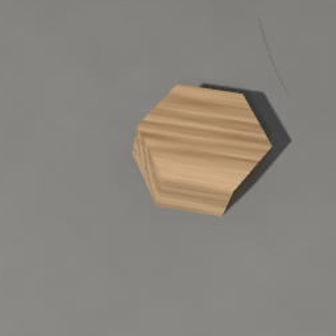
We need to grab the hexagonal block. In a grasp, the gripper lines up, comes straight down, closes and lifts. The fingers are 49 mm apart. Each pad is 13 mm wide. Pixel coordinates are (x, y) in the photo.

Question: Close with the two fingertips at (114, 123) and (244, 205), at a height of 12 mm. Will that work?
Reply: Yes
